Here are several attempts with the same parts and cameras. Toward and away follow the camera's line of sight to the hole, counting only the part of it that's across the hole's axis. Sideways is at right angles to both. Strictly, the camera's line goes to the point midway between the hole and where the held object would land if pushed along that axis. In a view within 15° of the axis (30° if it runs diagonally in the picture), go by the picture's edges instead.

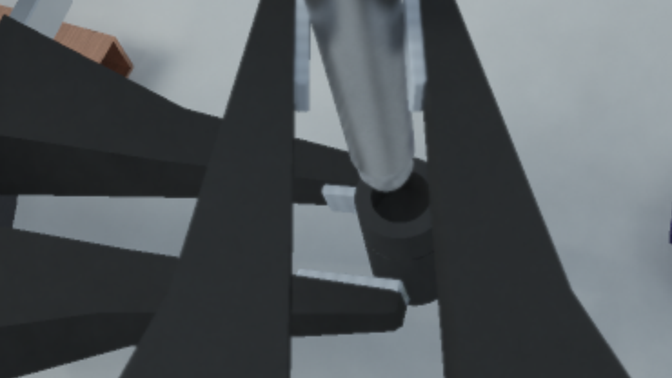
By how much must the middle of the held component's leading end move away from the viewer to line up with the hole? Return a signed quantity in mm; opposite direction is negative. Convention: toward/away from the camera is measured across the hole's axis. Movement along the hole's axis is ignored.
0.1
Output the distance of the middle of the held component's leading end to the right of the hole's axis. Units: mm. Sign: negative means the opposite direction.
-1.4

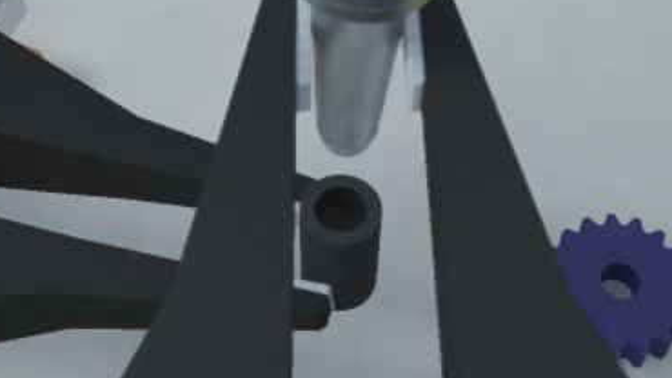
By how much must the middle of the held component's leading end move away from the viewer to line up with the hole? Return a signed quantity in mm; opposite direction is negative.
4.6
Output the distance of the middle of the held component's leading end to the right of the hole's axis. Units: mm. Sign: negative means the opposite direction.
0.3

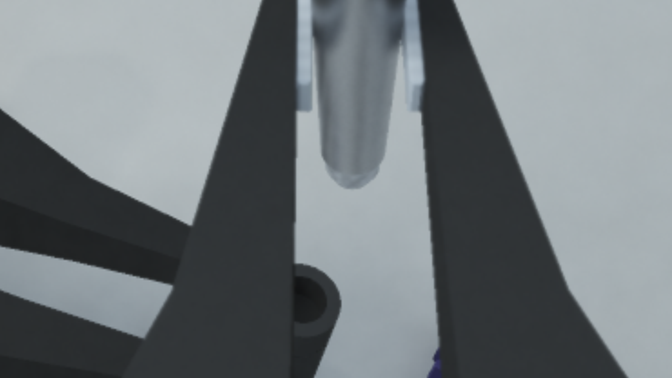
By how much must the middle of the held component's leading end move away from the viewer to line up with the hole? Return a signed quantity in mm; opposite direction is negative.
2.5
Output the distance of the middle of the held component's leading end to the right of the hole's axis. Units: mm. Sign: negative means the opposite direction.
1.0

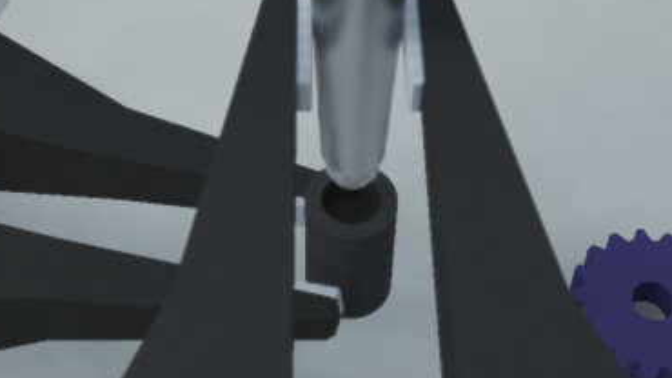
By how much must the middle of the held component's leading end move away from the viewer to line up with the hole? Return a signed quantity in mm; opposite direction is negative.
0.0
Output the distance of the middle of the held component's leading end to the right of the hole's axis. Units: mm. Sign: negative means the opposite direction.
0.0

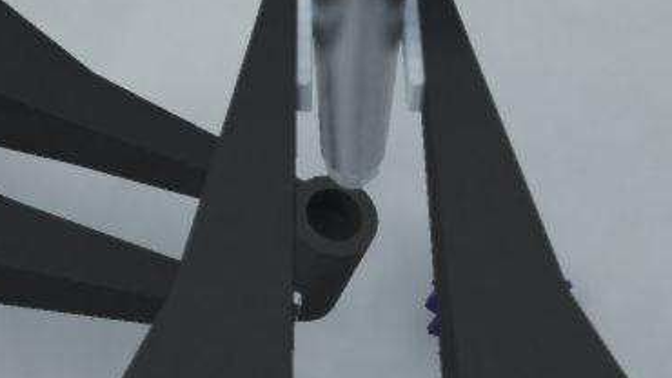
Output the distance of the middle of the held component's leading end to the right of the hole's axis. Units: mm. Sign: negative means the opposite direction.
-0.4

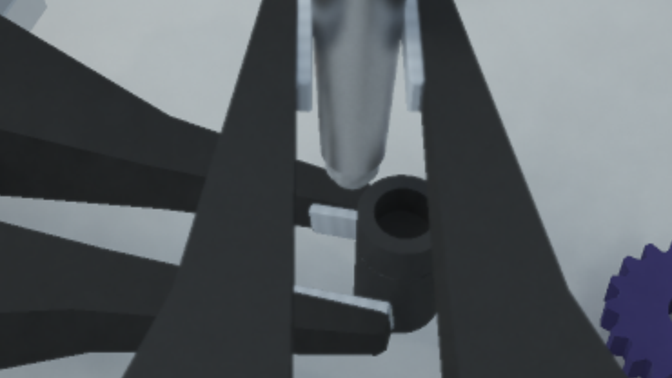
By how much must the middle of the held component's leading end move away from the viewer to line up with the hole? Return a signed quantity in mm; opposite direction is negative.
-2.1
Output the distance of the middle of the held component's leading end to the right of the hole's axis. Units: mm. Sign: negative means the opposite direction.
-8.5

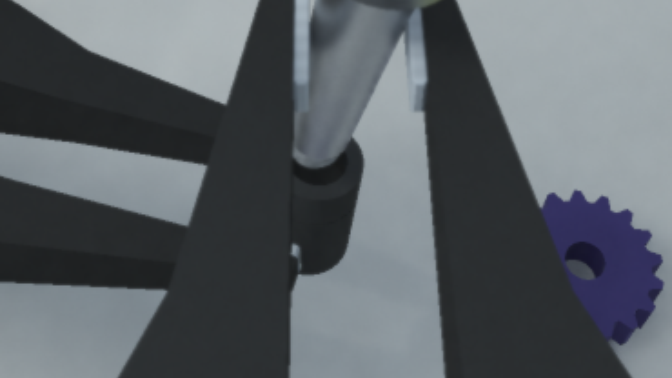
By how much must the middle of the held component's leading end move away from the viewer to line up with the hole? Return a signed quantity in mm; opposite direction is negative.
0.6
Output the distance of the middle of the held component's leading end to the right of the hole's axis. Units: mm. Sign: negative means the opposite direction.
-1.2

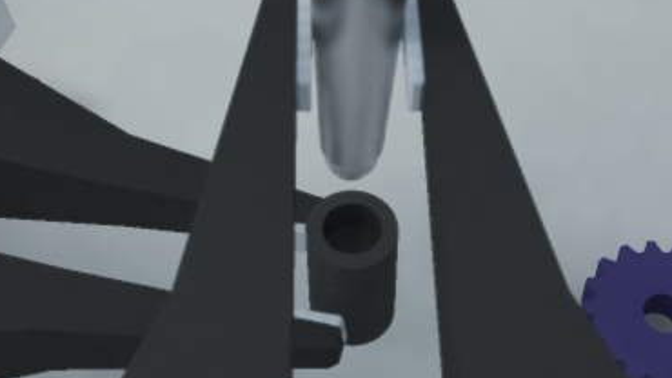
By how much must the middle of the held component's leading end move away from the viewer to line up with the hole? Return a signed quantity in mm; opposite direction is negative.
-4.7
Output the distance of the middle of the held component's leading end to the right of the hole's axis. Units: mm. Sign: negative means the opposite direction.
-0.2
